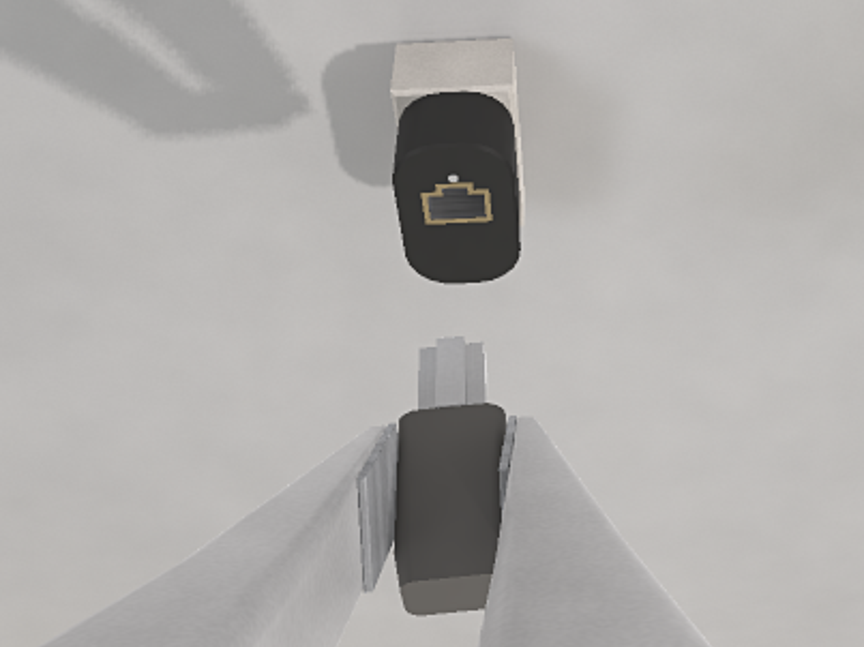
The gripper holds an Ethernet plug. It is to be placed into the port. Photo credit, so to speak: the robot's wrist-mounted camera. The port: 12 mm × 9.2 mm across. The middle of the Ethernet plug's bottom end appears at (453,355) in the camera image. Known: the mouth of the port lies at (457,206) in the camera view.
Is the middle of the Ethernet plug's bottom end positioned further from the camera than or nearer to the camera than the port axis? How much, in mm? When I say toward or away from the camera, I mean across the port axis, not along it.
nearer, 4.1 mm

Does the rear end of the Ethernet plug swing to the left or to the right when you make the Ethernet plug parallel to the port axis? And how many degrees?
left, 2°

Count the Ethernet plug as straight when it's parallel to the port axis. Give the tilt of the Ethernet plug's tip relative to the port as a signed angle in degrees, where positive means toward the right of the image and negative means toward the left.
-2°

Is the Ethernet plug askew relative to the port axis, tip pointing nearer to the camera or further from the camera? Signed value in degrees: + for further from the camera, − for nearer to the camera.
0

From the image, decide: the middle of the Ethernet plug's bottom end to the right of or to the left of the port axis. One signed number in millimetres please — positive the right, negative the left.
0.6

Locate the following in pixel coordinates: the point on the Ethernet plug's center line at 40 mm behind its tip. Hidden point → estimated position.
(455,563)

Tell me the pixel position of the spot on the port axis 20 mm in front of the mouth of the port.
(453,276)

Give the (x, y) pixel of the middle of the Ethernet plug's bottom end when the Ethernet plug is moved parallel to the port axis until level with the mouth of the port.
(460,193)

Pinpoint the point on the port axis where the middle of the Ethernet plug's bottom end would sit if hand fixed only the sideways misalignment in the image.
(449,369)

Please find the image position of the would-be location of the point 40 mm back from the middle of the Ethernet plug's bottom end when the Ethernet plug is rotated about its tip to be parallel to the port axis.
(443,564)
